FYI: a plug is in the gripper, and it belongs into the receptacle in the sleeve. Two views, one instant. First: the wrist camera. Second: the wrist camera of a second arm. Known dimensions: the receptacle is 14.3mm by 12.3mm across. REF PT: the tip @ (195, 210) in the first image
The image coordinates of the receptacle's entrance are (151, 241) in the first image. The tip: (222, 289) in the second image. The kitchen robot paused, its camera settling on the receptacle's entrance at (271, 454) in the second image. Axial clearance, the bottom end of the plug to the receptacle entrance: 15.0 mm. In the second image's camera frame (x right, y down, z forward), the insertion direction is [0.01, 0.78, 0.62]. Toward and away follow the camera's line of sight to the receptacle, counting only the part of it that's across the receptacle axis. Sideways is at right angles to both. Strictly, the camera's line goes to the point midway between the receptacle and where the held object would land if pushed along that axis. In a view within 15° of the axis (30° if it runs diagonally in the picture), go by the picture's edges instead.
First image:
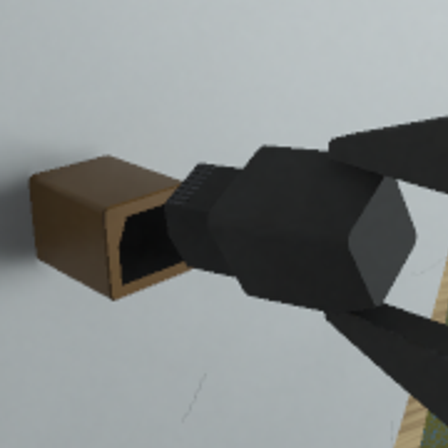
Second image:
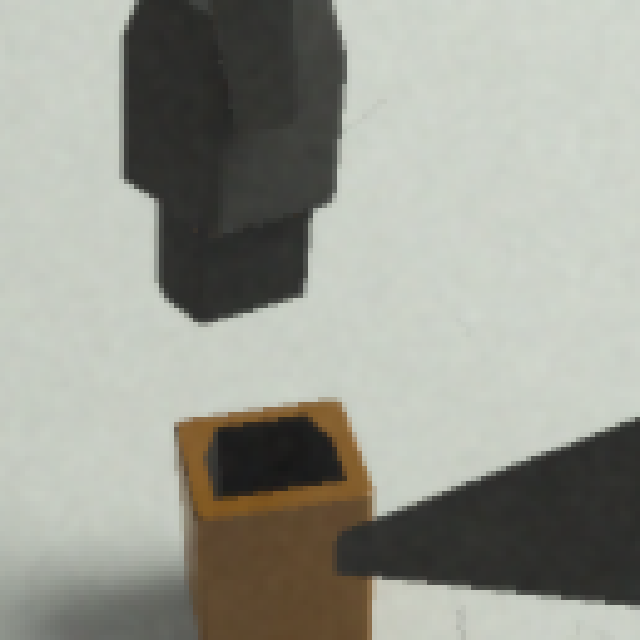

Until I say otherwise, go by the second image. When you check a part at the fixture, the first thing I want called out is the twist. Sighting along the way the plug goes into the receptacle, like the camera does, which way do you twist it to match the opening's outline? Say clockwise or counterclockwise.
clockwise
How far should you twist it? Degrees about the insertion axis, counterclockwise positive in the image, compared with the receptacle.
-26
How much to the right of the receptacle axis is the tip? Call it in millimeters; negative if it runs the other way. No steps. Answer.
-4
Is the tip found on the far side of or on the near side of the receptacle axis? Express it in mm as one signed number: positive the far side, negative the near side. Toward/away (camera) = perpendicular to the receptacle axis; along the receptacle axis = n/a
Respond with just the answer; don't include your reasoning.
10
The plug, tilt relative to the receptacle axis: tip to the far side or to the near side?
Near side
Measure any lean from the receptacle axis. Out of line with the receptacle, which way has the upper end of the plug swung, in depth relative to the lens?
Away from the lens
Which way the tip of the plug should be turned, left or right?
It should be turned to the right.
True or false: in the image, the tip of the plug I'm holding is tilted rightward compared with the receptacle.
False
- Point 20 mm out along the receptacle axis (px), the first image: (234, 275)
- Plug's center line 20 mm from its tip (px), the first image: (301, 227)
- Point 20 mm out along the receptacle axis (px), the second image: (265, 302)
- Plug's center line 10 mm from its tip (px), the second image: (226, 205)
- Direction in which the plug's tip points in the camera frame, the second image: [-0.08, 0.84, 0.53]
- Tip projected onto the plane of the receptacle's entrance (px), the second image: (228, 399)
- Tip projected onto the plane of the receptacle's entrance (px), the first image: (134, 187)
